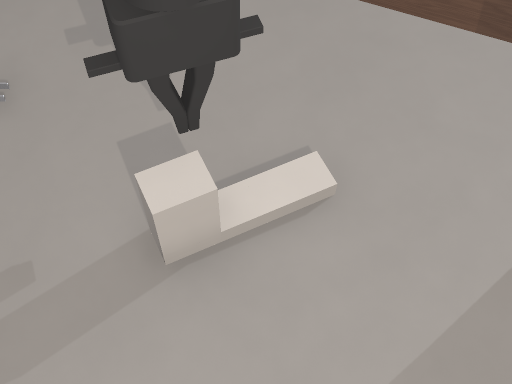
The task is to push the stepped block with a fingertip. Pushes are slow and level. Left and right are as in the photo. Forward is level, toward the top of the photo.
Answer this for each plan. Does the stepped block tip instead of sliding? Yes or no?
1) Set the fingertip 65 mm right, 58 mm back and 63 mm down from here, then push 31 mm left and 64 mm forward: No
